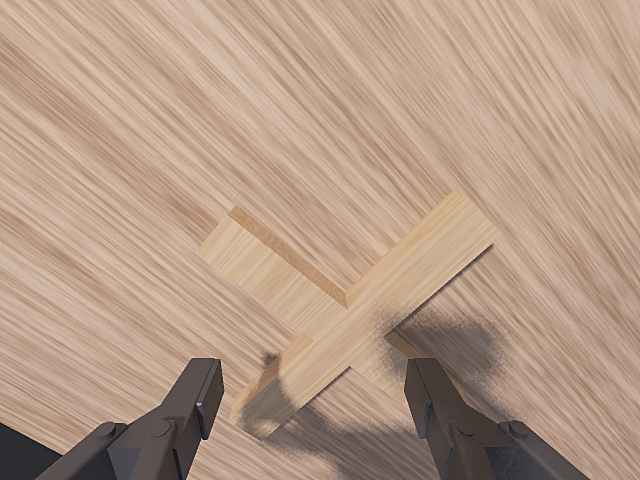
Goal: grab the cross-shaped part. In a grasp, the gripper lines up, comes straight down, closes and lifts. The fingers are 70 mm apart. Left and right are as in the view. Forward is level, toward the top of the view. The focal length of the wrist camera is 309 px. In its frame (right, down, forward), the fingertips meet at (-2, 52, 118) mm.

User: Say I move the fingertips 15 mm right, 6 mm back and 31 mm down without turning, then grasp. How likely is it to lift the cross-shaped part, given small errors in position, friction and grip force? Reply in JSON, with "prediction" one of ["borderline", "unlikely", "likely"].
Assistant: {"prediction": "borderline"}

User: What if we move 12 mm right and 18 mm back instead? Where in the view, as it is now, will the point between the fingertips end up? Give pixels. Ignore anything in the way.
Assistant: (344, 410)

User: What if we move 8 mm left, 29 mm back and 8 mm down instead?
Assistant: (296, 412)

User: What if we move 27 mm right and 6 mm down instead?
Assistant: (380, 363)

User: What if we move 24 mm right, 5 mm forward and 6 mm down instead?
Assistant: (375, 351)
